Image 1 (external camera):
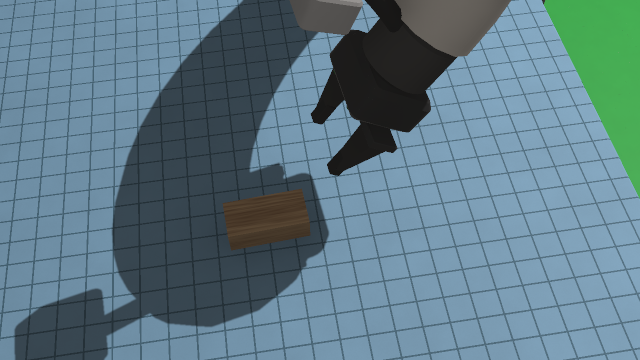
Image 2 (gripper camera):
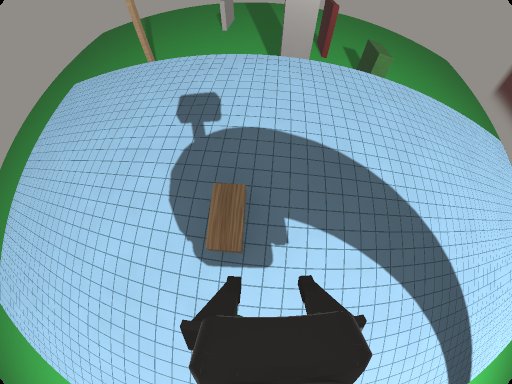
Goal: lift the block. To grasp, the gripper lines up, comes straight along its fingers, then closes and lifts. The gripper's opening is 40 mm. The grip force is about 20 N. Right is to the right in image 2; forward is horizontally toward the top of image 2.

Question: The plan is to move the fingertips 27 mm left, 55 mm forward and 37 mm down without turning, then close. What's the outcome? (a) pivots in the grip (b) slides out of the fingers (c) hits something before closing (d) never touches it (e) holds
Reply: c
